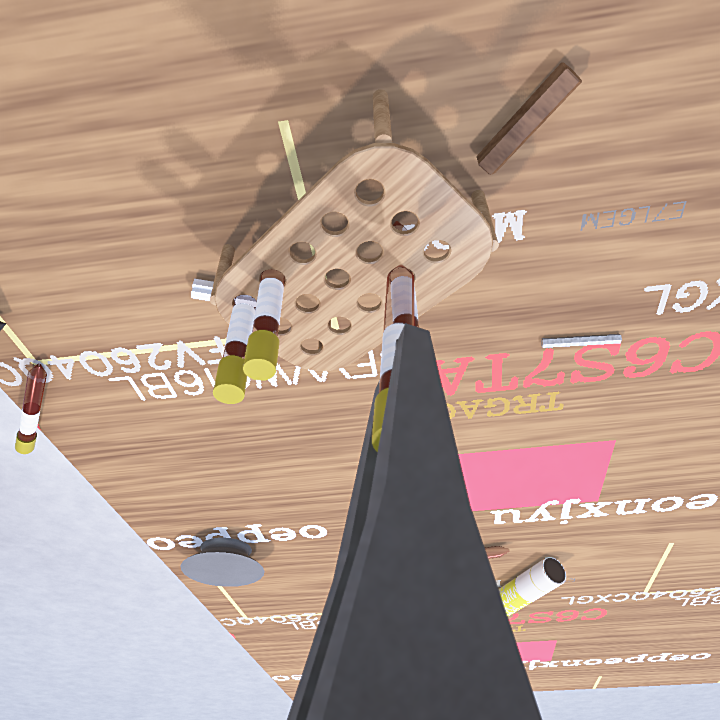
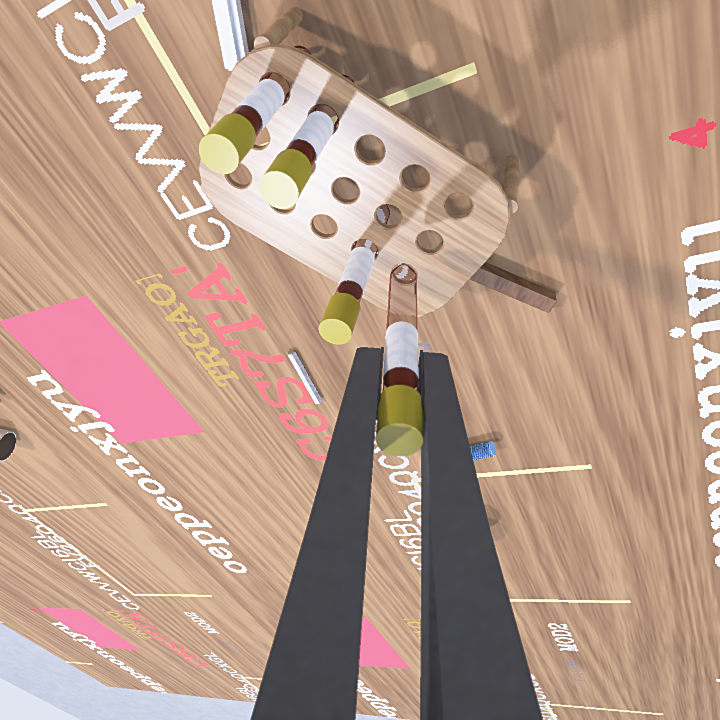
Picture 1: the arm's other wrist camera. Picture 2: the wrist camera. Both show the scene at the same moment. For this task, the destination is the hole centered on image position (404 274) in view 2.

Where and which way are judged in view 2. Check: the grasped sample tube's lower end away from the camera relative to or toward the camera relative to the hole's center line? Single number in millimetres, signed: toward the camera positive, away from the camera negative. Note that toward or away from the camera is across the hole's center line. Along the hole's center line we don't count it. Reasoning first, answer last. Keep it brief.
View 2: tip at [403, 265], hole at [404, 274]
View 1: tip at [400, 267], hole at [436, 251]
Let g be the gap along the axis, d the offset away from view 2's camera, and s the offset to the right in view 2
s ≈ -1.0 mm
In view 2 it looks -2.5 mm out along the axis: 0.6 g + 0.8 d = -2.5
In view 1 it looks -11.6 mm across the axis (right is positive): 0.79 d + 0.62 s = -11.6
Solving: g = 14.4 mm, d = -13.9 mm
So: +13.9
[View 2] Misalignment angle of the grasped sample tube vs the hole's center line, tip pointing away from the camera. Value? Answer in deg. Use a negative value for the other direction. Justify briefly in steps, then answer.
Tip at [403, 265]
50 mm back along its center line: [401, 365]
If it were straight, that would be at [371, 381]
The difference has a component of 20.1 px toward the camera
At about 2.82 px/mm, that's 20.1 / 2.82 = 7.1 mm
Its rear end leans asin(7.1 / 50) = 8° that way, so its tip points away from the camera
So: +8
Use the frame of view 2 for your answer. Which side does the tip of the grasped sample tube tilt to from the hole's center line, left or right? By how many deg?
Left, 7°
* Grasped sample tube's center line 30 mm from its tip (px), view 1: [399, 321]
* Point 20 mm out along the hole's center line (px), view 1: [443, 291]
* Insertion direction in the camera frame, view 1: [-0.01, -0.73, 0.68]
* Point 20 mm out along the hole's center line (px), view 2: [394, 311]
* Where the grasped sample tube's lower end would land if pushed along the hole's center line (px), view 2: [410, 240]
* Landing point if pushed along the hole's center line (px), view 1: [398, 239]
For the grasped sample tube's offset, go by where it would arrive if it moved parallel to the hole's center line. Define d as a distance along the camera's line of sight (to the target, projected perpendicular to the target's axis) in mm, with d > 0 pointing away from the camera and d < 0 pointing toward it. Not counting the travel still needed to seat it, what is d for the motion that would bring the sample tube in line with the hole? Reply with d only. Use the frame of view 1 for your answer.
7.3
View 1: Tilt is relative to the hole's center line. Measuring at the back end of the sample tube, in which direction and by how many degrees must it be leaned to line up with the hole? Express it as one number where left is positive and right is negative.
-3°
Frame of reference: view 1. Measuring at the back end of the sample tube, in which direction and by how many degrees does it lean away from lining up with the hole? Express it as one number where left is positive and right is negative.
+3°
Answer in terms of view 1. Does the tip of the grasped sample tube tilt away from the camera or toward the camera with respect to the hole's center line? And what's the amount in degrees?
Away, 10°
